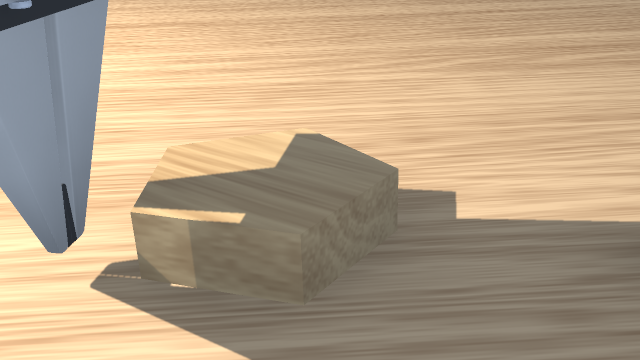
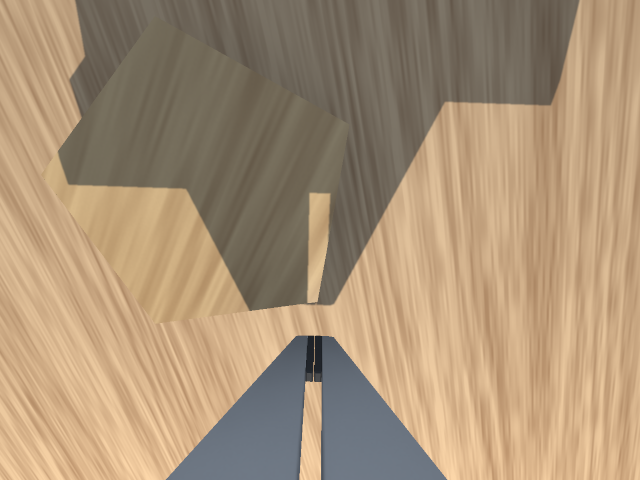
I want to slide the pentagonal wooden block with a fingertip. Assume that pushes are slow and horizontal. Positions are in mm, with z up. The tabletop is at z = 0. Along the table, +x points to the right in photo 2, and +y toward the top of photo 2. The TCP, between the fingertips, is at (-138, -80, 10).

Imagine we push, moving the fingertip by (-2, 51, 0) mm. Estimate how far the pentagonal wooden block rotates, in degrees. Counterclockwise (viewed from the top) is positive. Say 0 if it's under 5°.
24
